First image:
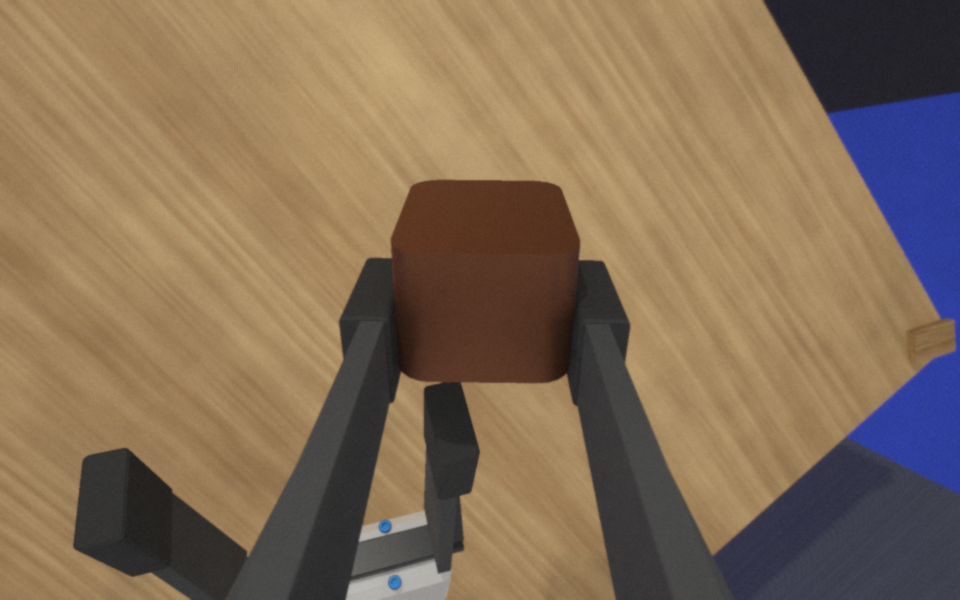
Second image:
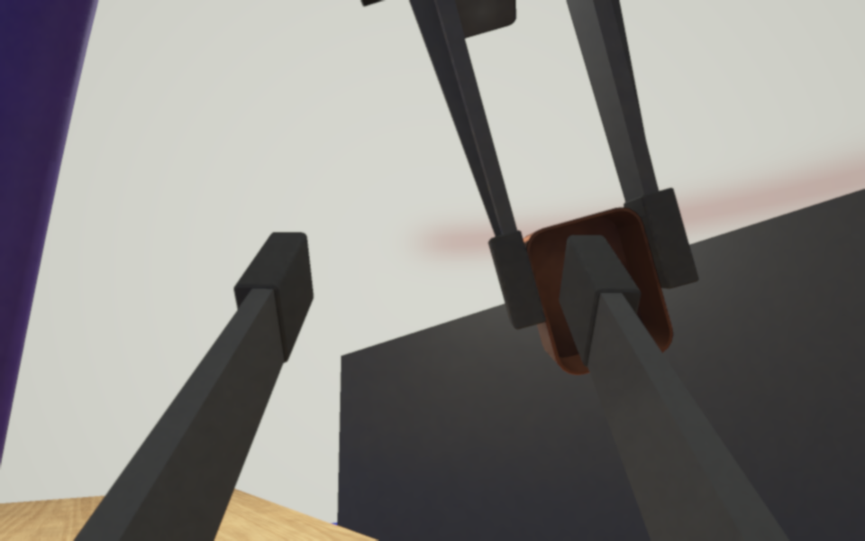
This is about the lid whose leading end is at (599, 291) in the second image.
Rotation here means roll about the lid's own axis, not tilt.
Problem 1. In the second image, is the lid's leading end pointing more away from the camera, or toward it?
toward
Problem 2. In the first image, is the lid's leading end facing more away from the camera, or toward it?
away
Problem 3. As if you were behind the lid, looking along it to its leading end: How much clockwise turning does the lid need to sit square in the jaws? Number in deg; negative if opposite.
0.0
